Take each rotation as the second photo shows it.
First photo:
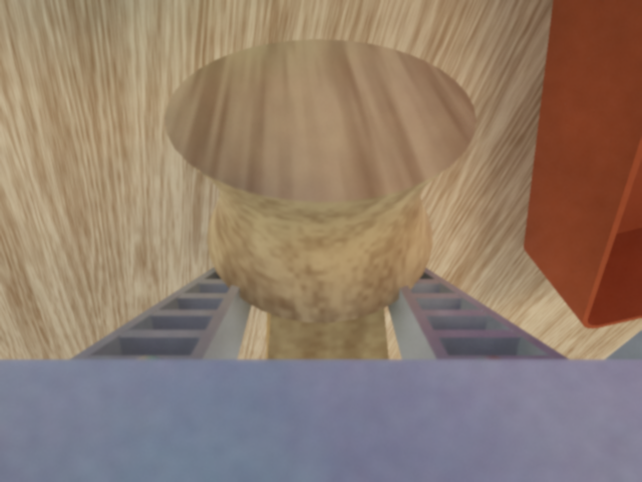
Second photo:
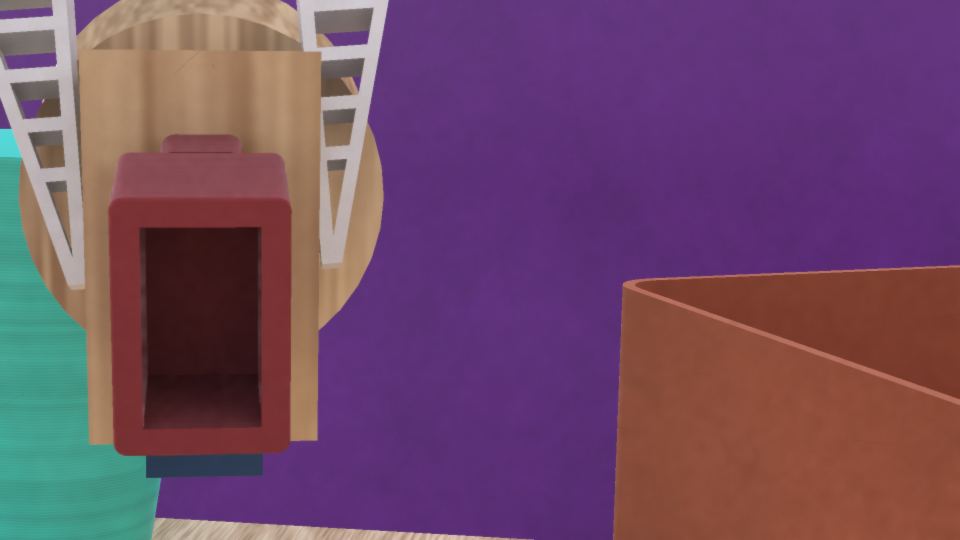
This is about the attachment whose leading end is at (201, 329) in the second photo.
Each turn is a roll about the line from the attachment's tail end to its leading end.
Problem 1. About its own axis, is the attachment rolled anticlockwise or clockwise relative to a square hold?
clockwise
